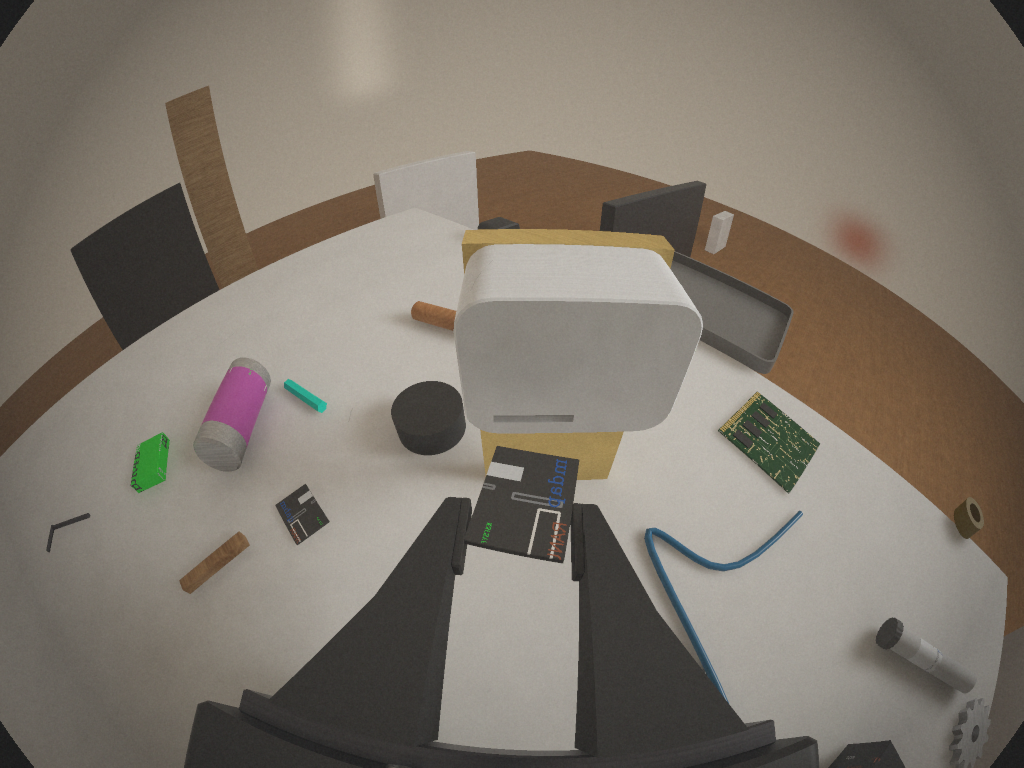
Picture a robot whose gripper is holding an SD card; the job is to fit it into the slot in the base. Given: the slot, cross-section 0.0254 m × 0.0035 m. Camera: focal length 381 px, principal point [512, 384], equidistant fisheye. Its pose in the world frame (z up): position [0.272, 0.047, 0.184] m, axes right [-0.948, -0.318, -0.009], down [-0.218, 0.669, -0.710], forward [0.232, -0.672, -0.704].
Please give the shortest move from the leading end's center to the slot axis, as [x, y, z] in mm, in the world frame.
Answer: [0.6, 0.2, -1.5]
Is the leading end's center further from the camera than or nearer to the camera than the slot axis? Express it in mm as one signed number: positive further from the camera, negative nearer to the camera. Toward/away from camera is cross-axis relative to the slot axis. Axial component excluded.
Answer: -1.5
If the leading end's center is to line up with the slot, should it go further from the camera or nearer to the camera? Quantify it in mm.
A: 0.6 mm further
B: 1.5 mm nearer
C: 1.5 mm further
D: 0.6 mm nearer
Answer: C
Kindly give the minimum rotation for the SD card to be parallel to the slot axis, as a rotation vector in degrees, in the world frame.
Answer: [-7, -2, 13]
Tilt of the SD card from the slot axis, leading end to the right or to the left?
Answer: Right
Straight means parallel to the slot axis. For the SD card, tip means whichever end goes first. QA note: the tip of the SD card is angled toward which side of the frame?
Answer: Right
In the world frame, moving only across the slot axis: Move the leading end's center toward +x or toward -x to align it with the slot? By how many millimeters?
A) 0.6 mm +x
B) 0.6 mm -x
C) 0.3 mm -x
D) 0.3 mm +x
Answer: A
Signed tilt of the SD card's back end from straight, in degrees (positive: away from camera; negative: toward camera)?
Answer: -7.8°
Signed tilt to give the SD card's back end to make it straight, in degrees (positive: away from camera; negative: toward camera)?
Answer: +7.8°
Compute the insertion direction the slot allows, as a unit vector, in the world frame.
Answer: [0.32, -0.95, 0.00]
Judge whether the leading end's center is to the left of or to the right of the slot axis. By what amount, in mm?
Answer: 0.7 mm right
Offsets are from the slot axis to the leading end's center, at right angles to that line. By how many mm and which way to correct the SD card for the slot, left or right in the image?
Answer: 0.7 mm left
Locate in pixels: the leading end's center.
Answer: [537, 454]
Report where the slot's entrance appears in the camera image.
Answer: [533, 418]
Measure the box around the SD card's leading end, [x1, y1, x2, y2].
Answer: [496, 445, 579, 463]
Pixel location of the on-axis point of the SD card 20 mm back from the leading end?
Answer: [523, 512]
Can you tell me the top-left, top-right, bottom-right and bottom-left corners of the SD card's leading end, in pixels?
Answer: [496, 445], [579, 459], [578, 463], [497, 450]
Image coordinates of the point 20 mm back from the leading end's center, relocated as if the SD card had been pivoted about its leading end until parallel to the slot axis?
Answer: [540, 517]
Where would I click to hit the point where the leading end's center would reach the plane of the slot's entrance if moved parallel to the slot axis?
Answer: [535, 415]
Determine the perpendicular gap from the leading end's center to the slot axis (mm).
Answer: 1.7
